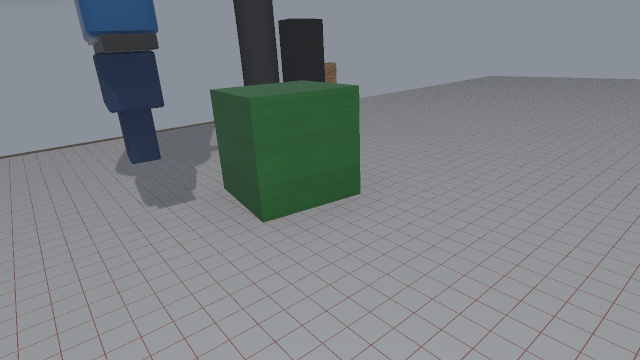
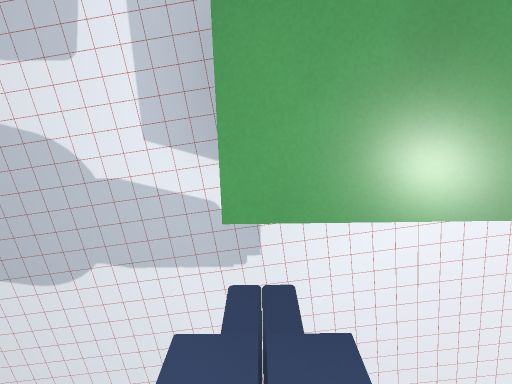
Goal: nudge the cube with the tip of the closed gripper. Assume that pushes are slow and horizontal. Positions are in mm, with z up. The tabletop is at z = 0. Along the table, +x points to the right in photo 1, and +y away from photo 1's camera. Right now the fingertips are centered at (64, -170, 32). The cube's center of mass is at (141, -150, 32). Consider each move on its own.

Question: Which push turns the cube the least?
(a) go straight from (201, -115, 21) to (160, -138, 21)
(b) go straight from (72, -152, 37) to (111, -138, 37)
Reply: (a)

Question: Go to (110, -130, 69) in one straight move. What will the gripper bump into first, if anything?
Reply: The cube

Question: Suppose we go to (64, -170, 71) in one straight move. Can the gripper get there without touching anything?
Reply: Yes.
